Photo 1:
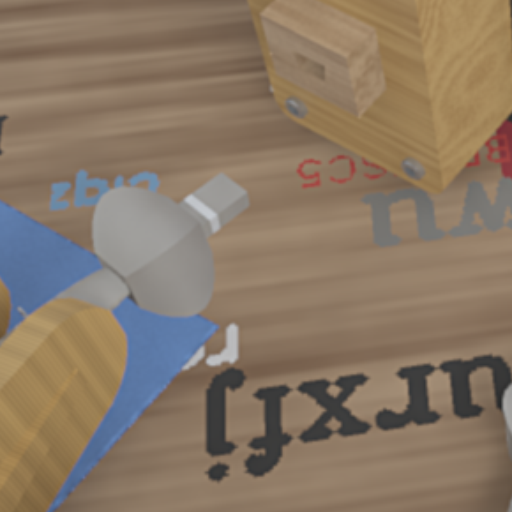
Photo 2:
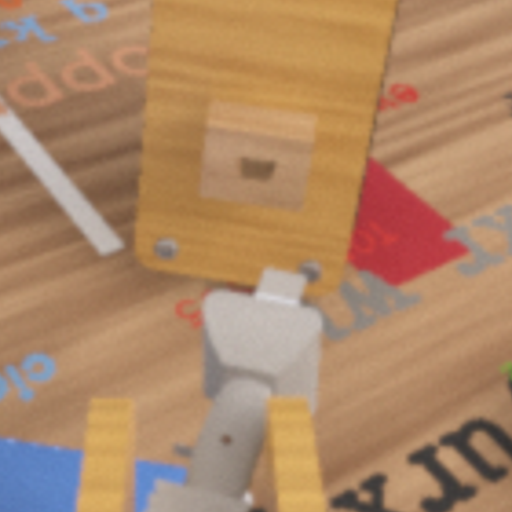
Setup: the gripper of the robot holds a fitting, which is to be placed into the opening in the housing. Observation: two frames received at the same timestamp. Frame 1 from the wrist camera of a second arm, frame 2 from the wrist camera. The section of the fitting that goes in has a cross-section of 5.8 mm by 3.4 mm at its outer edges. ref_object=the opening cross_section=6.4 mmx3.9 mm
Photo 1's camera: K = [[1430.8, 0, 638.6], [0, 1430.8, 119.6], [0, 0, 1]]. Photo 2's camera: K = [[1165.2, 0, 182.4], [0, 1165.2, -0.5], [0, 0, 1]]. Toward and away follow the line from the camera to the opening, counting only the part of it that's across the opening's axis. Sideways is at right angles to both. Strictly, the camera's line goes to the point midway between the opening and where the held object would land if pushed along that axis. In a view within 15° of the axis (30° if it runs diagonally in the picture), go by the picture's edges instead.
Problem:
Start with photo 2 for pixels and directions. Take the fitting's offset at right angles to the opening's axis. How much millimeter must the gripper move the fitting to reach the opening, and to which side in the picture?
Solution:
6 mm to the left

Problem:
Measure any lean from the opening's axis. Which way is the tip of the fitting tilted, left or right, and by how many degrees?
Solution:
Right, 9.3 degrees

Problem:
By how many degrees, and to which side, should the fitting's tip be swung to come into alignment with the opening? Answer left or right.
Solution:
9.3 degrees, left
